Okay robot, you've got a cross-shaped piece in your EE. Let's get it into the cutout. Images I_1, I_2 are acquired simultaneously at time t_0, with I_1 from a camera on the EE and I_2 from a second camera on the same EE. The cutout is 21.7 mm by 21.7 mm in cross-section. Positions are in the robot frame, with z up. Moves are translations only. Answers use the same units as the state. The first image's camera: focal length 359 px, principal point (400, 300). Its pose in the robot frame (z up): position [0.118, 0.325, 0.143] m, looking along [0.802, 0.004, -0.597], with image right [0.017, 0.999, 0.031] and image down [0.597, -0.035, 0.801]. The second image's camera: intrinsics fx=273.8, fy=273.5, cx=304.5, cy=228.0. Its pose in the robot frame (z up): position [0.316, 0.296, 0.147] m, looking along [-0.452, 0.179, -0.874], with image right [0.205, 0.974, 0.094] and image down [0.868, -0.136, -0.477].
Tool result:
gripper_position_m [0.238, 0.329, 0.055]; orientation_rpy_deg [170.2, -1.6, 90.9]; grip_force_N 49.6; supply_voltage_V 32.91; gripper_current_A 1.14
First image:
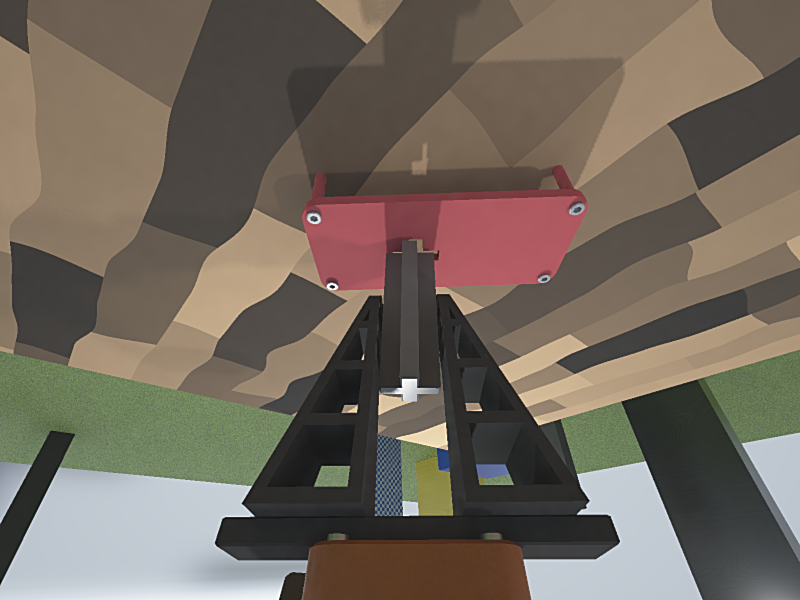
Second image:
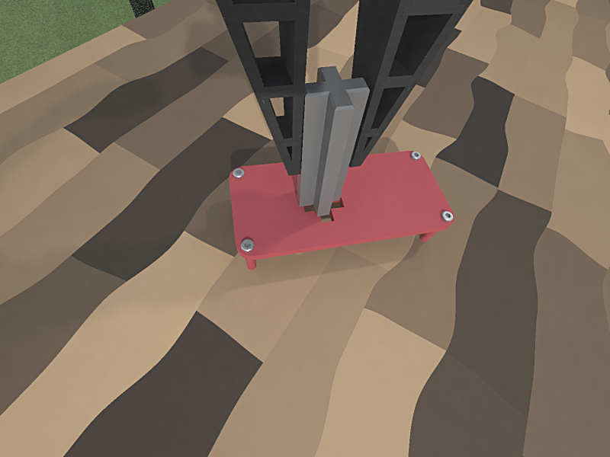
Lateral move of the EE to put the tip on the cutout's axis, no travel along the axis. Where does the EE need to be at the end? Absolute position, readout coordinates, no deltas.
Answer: [0.240, 0.332, 0.055]

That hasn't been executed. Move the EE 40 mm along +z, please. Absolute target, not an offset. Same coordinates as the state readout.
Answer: [0.238, 0.329, 0.095]
